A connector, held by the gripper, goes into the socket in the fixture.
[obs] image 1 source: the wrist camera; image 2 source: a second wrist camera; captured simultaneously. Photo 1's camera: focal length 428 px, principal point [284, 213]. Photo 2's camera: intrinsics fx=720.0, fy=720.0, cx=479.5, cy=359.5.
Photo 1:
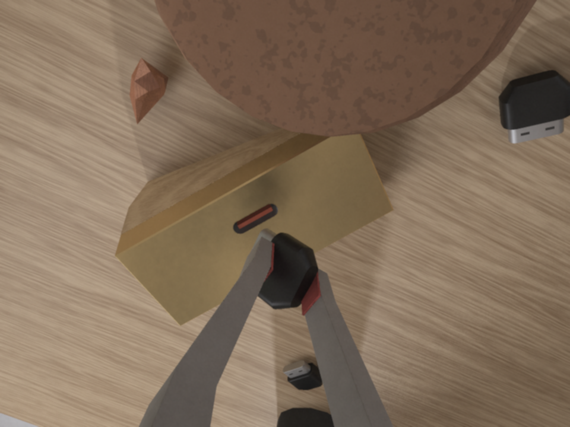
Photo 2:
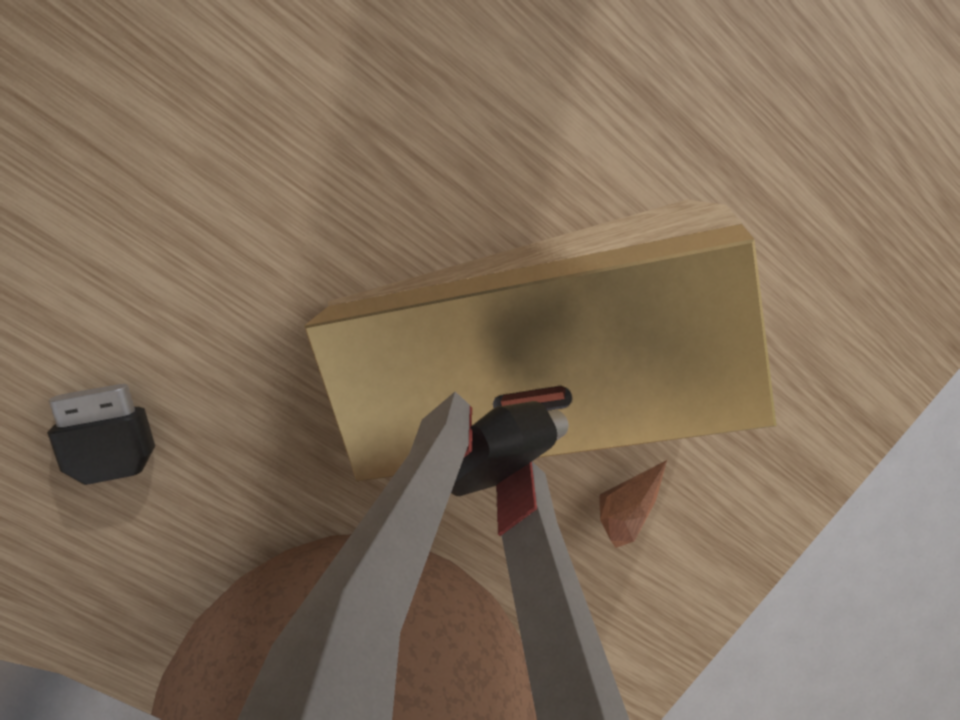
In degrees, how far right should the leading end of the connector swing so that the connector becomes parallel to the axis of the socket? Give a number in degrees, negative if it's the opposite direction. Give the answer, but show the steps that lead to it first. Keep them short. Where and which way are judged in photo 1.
Leading end at [255, 252]
20 mm back along its center line: [289, 276]
If it were straight, that would be at [262, 280]
The difference has a component of 28.0 px right
At about 2.64 px/mm, that's 28.0 / 2.64 = 10.6 mm
Its tail end leans asin(10.6 / 20) = 32° that way, so its leading end points left
=> 32
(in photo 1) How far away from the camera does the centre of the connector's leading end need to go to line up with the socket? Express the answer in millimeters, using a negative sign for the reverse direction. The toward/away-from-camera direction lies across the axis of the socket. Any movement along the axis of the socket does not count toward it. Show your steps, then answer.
Photo 1: leading end at [255, 252], socket at [255, 218]
Photo 2: leading end at [535, 439], socket at [532, 401]
Let g be the gap along the axis, d the offset away from photo 1's camera, and s the offset to the right in photo 1
s ≈ -3.5 mm
In photo 1 it looks 13.2 mm out along the axis: 0.49 g + 0.87 d + 0.02 s = 13.2
In photo 2 it looks 8.9 mm out along the axis: 0.43 g - 0.89 d + 0.13 s = 8.9
Solving: g = 24.6 mm, d = 1.4 mm
=> -1.4
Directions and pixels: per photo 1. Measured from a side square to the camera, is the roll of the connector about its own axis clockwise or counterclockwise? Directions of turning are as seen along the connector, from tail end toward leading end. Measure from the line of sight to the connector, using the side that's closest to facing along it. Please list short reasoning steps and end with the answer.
Across its leading end, its midline runs from [244, 275] to [266, 228]
Square to the camera, that would run from [239, 274] to [271, 230]
So it's rolled about 17° counterclockwise
=> Counterclockwise
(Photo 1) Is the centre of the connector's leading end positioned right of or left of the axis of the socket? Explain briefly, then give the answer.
Leading end at [255, 252], socket at [255, 218]
Gap along the axis ≈ 24.8 mm
Pushed straight in, it lands at [248, 223]
Its miss has a component of 7.5 px left
Scale that way ≈ 2.17 px/mm
Offset = 7.5 / 2.17 = 3.5 mm
=> Left
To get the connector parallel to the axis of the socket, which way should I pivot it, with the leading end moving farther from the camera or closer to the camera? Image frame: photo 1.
Farther
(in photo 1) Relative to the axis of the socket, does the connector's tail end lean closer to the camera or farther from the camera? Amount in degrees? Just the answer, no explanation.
14 degrees farther
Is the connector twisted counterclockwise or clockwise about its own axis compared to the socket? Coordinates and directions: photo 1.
Counterclockwise
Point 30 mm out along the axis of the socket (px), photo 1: [264, 254]
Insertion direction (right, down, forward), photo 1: [-0.19, -0.46, 0.87]
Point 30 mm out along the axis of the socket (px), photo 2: [518, 452]
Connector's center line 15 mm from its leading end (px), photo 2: [497, 448]
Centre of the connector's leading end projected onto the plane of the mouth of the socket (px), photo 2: [544, 398]
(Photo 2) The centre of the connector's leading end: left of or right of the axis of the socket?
Right
